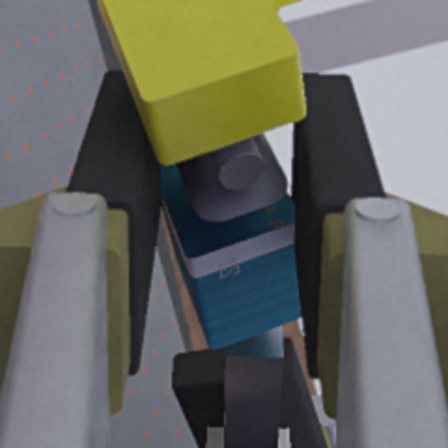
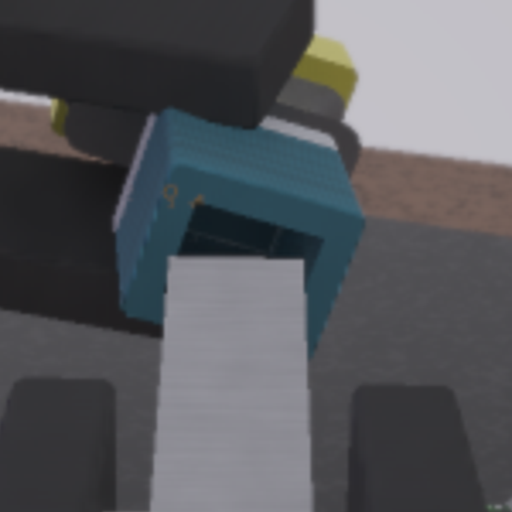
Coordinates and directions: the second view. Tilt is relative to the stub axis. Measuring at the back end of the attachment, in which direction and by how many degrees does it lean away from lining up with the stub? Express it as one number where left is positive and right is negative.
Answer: +6°

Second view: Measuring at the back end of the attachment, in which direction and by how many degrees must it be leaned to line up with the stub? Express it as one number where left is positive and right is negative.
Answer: -6°

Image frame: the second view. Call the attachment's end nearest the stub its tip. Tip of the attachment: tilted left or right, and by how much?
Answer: Right by 6°

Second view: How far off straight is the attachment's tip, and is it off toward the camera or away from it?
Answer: 8°, toward the camera

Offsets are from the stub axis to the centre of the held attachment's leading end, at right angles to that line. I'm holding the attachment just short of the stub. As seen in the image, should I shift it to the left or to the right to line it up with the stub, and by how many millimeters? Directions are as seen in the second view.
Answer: To the left, 0.7 mm

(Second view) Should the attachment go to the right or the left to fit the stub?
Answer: It should go to the left.

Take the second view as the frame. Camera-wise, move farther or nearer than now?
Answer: Nearer

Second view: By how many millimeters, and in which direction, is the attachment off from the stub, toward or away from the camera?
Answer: 2.2 mm away from the camera
